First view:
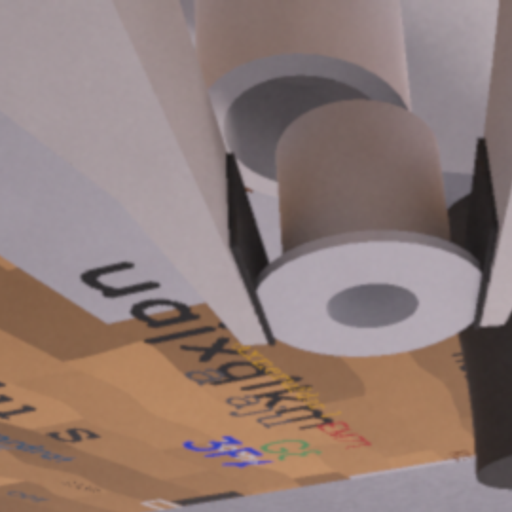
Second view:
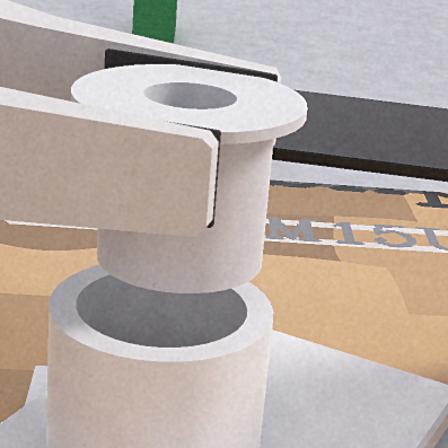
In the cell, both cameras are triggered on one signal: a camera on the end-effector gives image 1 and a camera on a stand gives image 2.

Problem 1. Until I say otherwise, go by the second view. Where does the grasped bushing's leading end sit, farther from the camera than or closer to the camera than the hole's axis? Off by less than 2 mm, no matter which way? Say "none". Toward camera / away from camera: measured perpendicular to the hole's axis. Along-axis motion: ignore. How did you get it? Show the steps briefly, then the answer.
The second view: leading end at (179, 257), hole at (162, 305)
The first view: leading end at (358, 159), hole at (307, 136)
Let g be the gap along the axis, d the offset away from the second view's camera, and s the offset to the right in the second view
s ≈ 2.6 mm
In the second view it looks 9.0 mm out along the axis: 0.89 g + 0.46 d = 9.0
In the first view it looks 9.2 mm across the axis (right is positive): 0.93 d + 0.37 s = 9.2
Solving: g = 5.5 mm, d = 8.9 mm
So: Farther

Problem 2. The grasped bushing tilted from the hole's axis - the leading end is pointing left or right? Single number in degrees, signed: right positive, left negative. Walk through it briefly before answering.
Leading end at (179, 257)
30 mm back along its center line: (190, 100)
If it were straight, that would be at (190, 101)
The difference has a component of 0.4 px left
At about 5.77 px/mm, that's 0.4 / 5.77 = 0.1 mm
Its rear end leans asin(0.1 / 30) = 0° that way
So: 0

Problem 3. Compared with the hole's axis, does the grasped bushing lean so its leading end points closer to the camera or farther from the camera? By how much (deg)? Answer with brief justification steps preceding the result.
If it were straight, the grasped bushing would be seen about 65° from end-on
It's seen about 66° from end-on
Its rear end leans 66 - 65 = 1° farther from the camera, so its leading end points closer to the camera
So: 1° closer
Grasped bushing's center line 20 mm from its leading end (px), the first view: (367, 252)
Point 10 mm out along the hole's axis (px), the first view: (310, 181)
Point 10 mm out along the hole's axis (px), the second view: (165, 255)
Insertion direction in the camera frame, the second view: [-0.10, 0.91, 0.40]
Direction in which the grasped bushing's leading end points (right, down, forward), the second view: [-0.09, 0.92, 0.38]
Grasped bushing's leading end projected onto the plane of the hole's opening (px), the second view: (178, 284)
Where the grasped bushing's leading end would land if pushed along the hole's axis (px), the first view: (356, 134)
